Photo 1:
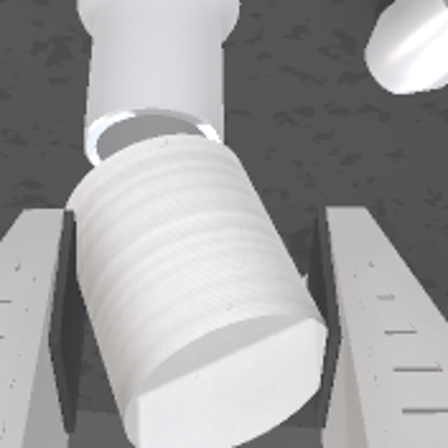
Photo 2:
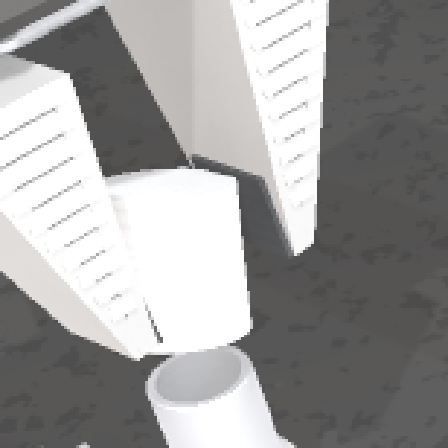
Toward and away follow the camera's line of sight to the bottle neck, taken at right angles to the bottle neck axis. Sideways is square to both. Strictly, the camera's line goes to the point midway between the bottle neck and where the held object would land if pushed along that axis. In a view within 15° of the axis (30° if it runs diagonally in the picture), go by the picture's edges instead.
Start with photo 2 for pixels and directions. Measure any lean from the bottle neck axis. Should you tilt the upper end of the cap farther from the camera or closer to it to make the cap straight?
closer
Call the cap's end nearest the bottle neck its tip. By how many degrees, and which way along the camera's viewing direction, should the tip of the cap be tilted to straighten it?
17.6° away from the camera
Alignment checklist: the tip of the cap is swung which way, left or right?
left
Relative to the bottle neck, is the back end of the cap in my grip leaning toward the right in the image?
Yes
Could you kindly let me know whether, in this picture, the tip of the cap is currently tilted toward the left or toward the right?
The tip is tilted toward the left.
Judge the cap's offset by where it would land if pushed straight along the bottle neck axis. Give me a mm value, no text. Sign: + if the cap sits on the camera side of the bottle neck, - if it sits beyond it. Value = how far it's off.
-1.1
